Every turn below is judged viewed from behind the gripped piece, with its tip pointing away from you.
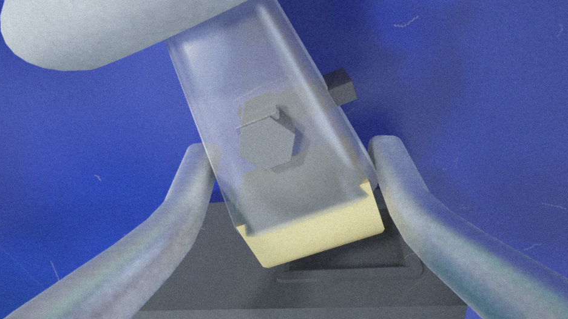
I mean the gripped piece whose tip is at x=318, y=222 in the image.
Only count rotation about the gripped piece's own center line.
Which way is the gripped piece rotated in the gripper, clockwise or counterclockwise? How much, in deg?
3° counterclockwise
